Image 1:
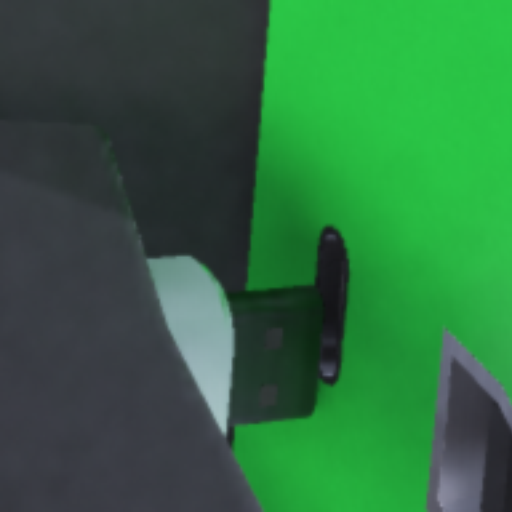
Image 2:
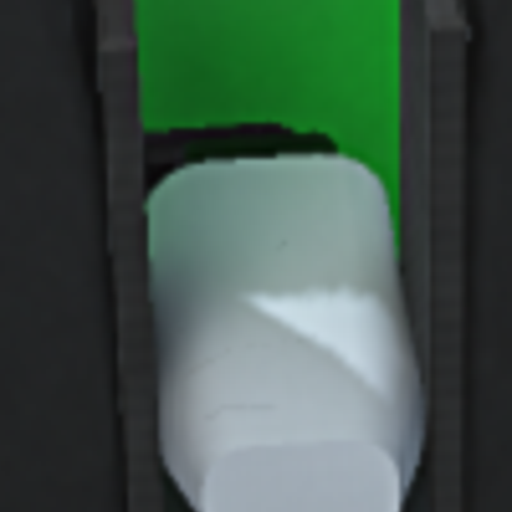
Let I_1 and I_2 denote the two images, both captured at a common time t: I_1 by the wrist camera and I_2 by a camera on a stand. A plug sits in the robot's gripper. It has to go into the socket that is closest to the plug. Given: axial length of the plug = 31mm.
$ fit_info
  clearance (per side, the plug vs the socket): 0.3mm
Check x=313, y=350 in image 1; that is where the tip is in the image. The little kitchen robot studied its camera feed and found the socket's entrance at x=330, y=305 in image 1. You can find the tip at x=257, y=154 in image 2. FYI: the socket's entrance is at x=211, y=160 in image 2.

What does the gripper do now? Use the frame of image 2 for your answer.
Shift the plug 0.24 cm to the left and 0.08 cm further from the camera. Then guide it straight in.

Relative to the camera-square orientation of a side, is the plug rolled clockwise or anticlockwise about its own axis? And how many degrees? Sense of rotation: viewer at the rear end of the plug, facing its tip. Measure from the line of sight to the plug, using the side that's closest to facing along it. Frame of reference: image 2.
clockwise, 4 degrees
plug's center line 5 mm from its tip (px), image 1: x=235, y=358
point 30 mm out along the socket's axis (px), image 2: x=246, y=484
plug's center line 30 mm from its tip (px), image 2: x=299, y=480
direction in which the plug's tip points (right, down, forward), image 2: [-0.04, -0.36, 0.93]
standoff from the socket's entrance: 0.13 cm
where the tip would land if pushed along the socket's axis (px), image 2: x=255, y=142
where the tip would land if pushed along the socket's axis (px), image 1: x=333, y=348
